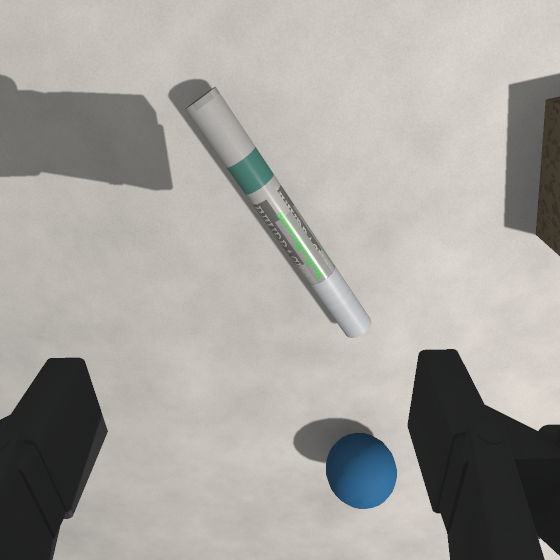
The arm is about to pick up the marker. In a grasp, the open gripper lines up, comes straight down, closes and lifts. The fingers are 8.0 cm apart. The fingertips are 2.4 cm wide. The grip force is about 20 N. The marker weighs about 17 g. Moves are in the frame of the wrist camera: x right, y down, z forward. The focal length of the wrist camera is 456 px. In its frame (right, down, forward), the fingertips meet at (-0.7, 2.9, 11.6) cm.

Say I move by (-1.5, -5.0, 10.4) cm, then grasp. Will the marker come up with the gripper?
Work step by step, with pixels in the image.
Open fingertips: (152, 239) and (318, 234)
Their height above the table: 1.0 cm
Way in: a finger hits the marker at (320, 261).
Answer: No.

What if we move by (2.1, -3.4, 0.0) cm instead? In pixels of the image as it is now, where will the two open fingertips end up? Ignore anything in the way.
(180, 262) and (496, 253)

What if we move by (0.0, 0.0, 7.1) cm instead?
(166, 352) and (361, 348)
